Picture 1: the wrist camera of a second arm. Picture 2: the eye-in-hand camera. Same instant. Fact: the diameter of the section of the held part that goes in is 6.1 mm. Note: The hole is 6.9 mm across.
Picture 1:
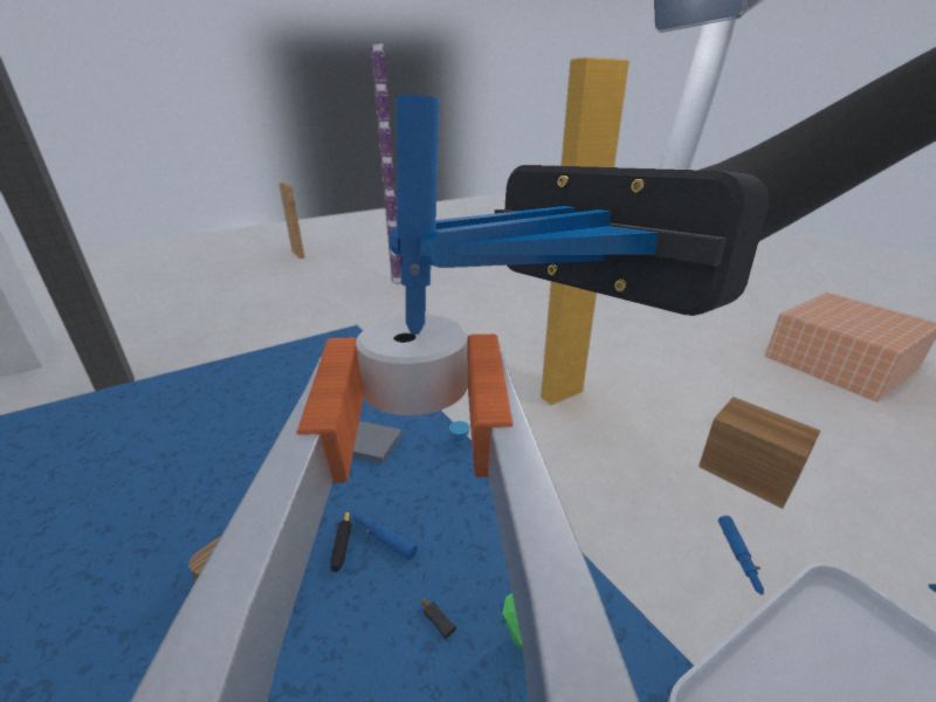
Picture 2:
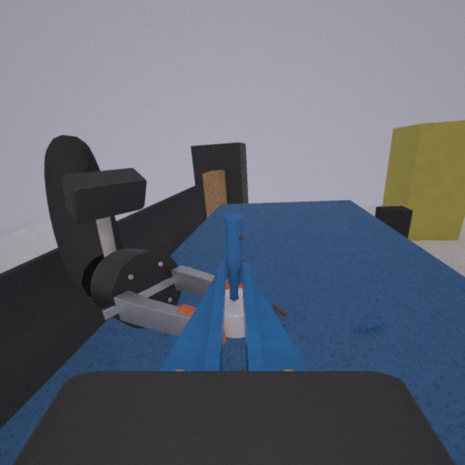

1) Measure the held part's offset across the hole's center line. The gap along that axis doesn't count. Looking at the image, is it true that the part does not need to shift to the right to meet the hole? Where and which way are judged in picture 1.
Yes

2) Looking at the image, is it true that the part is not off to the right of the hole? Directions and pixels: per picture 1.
No

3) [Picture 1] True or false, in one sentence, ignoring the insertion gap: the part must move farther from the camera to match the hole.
False, it must not move farther from the camera.

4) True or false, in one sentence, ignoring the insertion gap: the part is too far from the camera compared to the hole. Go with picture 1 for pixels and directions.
True, it is too far from the camera.

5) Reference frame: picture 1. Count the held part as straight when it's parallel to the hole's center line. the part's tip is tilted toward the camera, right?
yes

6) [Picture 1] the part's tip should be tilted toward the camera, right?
no

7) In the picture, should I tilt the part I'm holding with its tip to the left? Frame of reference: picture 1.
No

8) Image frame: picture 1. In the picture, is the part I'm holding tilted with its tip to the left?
Yes

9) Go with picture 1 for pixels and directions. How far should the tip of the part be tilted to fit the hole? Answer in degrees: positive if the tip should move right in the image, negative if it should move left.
+4°
